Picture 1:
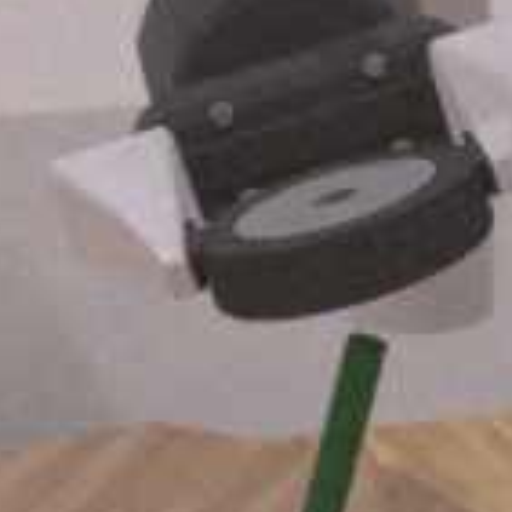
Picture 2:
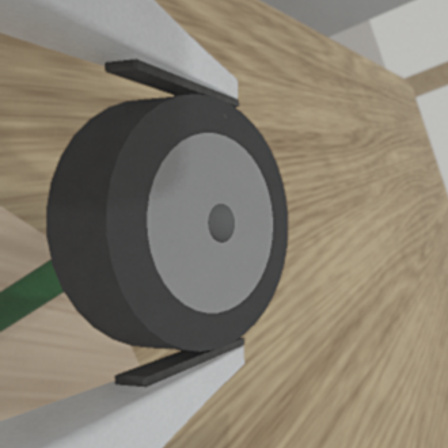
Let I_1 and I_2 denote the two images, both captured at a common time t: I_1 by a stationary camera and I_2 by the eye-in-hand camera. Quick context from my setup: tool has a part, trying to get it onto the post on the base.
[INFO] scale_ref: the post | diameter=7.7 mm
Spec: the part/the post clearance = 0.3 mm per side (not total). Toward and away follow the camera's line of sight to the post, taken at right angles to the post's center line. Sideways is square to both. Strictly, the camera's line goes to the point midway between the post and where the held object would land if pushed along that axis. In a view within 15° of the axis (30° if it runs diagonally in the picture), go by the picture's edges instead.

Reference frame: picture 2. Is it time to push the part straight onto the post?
No. Tilt the part's back end 24.5 degrees up in the image and 19.3 degrees away from the camera, pivoting on its leading end. Move the part 3.6 mm up in the image and 4.5 mm away from the camera. Then guide it straight on.

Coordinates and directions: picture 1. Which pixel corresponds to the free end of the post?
[367, 341]

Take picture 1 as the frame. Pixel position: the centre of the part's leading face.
[356, 262]

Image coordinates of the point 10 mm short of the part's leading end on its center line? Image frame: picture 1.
[339, 211]

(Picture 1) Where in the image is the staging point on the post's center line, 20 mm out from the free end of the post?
[393, 241]

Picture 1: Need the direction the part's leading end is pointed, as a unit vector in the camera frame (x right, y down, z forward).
[0.28, 0.91, 0.31]

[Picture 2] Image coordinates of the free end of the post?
[120, 235]

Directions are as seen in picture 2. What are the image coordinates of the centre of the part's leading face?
[171, 223]

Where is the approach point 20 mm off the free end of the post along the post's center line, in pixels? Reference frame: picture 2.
[191, 190]

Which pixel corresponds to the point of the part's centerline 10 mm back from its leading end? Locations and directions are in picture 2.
[210, 223]

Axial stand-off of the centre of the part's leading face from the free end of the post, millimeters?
13.7 mm

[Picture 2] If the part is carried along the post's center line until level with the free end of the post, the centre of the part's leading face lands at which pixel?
[121, 255]

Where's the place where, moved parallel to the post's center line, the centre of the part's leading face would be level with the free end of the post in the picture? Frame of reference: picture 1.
[339, 330]
